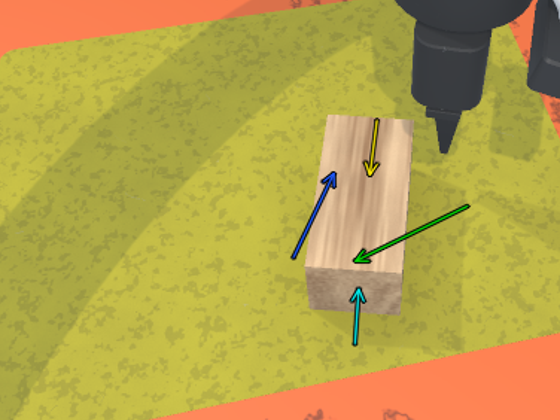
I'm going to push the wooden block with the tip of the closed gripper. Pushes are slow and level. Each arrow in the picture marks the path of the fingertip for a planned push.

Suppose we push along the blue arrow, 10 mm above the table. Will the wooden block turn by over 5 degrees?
Yes.
